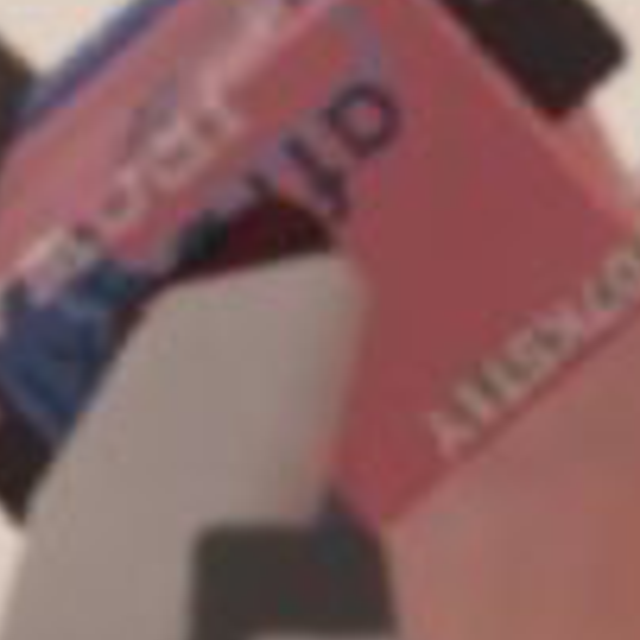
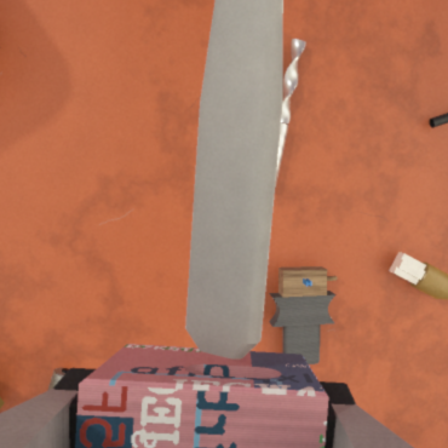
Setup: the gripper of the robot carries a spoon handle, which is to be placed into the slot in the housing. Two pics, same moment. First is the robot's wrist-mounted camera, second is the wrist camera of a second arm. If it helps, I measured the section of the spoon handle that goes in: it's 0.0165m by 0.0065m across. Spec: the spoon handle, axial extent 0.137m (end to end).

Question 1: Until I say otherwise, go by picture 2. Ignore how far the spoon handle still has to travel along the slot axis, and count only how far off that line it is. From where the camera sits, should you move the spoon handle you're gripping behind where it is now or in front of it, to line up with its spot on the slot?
In front
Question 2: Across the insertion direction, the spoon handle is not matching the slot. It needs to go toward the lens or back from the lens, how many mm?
Toward the lens, 1 mm.
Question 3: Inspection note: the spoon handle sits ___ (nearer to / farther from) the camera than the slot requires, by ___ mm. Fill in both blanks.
Farther from, 1 mm
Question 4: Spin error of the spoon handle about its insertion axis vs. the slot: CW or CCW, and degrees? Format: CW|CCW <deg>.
CW 27.8
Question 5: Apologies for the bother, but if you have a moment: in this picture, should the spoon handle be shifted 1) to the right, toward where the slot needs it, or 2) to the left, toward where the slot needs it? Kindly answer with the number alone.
1
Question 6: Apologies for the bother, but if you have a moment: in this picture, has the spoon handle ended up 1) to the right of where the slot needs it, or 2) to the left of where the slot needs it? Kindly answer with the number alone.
2
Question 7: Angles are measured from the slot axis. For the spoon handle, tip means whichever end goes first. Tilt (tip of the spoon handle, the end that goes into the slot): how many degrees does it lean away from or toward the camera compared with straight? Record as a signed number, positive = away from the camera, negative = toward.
7.5°
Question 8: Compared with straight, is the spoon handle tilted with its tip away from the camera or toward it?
It's tilted with its tip away from the camera.
